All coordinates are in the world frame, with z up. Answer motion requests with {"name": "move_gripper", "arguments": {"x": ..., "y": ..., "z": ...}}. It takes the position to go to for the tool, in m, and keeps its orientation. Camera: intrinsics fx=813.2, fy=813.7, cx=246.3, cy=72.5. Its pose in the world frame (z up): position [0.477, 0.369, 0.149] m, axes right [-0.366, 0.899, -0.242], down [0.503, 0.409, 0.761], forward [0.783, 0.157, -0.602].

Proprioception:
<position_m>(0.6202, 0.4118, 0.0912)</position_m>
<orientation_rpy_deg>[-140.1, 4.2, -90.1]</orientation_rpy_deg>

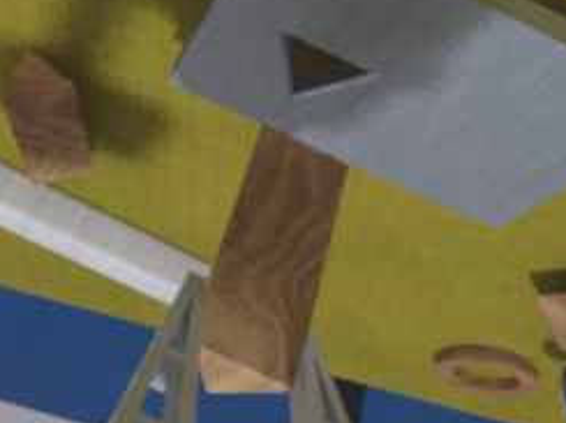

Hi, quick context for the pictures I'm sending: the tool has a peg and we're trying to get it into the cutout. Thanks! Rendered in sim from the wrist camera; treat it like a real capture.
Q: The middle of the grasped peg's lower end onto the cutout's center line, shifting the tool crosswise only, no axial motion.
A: {"name": "move_gripper", "arguments": {"x": 0.6183, "y": 0.4112, "z": 0.0912}}
